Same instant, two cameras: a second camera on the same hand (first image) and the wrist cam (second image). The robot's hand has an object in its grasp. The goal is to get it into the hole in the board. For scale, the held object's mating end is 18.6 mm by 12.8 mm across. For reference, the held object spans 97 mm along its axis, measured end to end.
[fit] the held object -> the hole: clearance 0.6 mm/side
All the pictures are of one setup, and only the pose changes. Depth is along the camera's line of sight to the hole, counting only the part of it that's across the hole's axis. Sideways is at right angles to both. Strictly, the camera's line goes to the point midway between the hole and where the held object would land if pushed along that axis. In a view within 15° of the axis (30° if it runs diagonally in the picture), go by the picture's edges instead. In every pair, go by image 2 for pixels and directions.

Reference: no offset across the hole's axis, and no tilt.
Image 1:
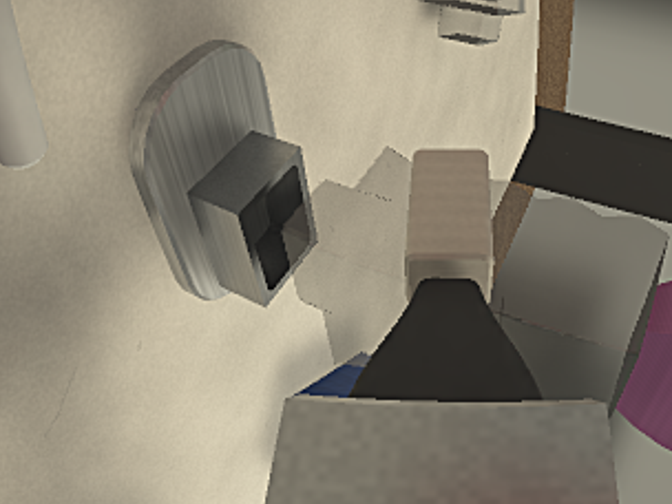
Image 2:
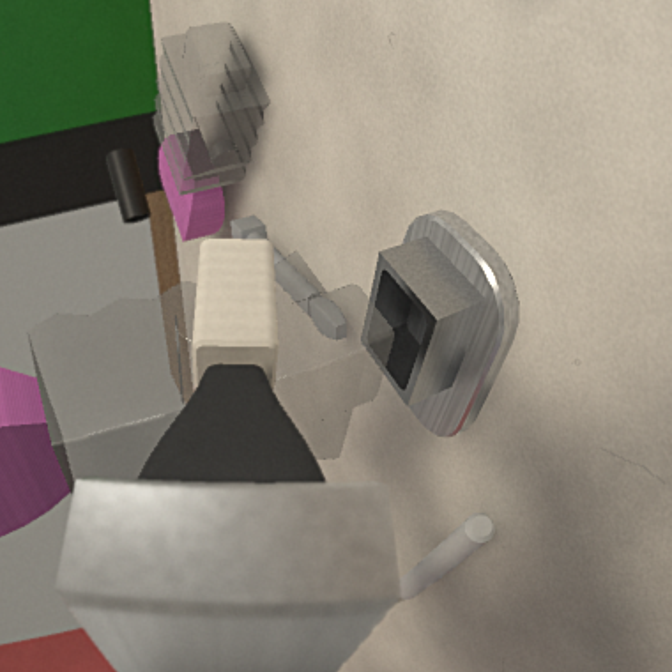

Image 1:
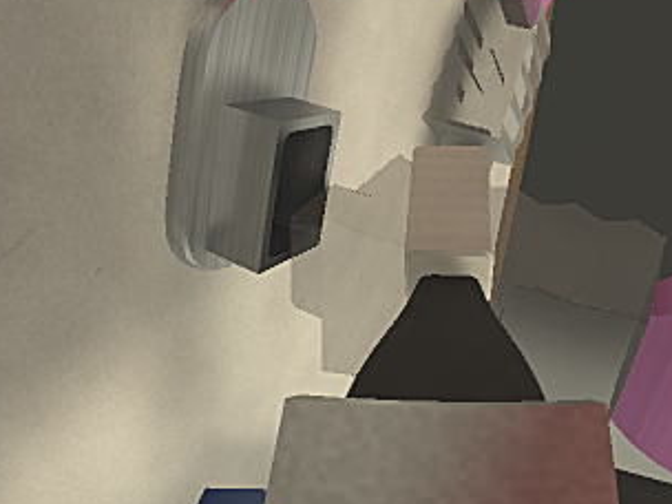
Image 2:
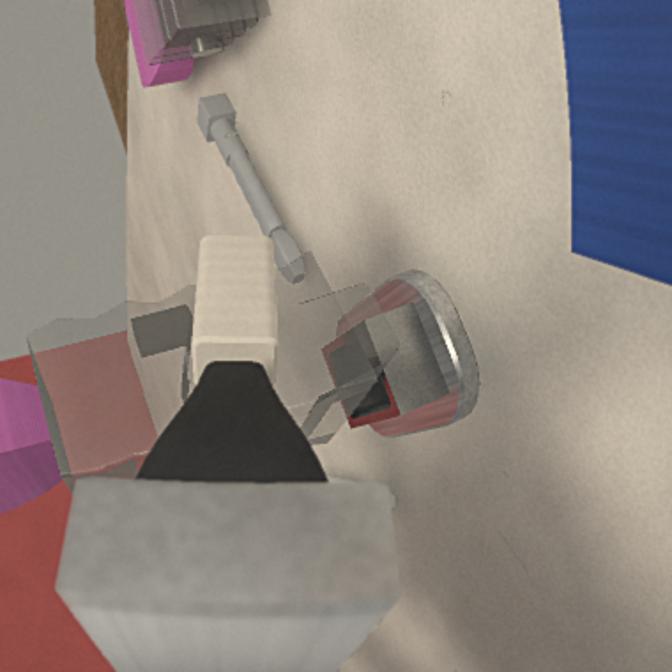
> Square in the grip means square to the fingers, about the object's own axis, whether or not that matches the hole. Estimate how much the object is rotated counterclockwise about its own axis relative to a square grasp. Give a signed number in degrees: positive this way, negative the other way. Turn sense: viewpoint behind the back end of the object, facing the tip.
-15
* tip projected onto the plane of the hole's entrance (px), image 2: (368, 337)

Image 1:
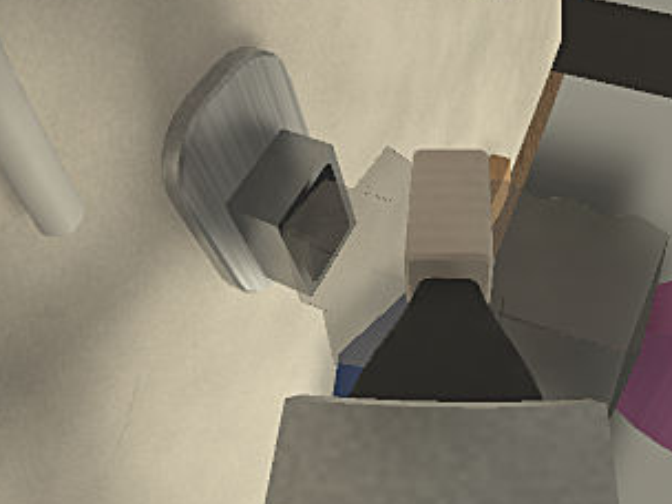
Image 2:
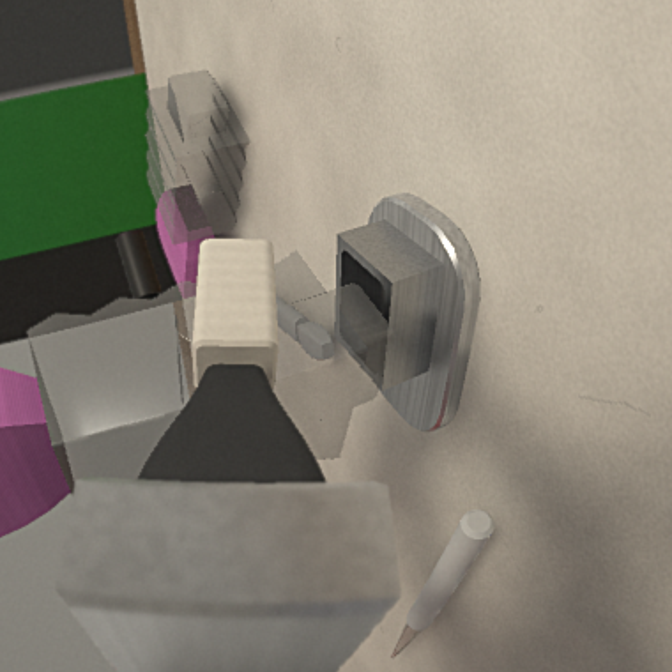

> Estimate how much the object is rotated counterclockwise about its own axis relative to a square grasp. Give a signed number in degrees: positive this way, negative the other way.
0
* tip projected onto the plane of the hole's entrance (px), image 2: (373, 339)

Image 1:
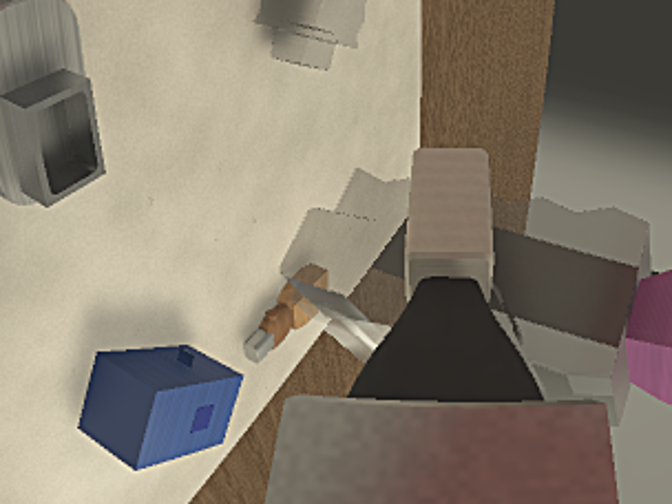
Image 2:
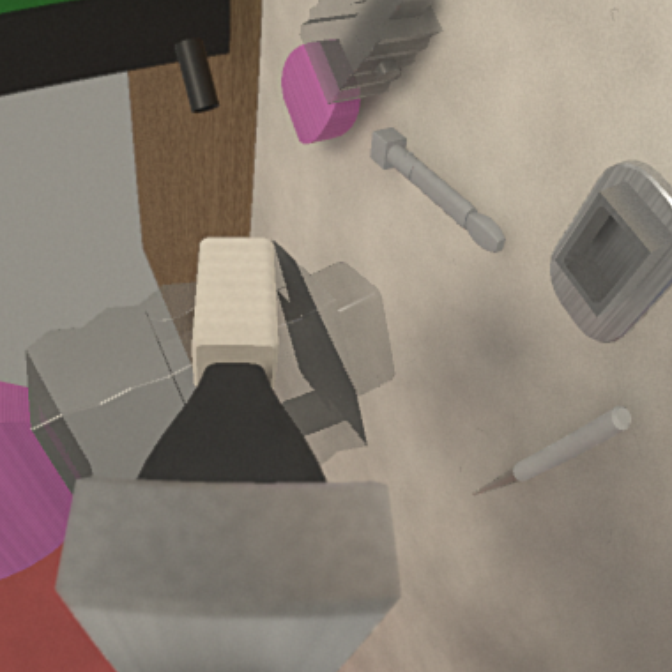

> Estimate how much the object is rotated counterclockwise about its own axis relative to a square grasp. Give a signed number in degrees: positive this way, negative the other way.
17
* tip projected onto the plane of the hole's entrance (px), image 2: (601, 224)
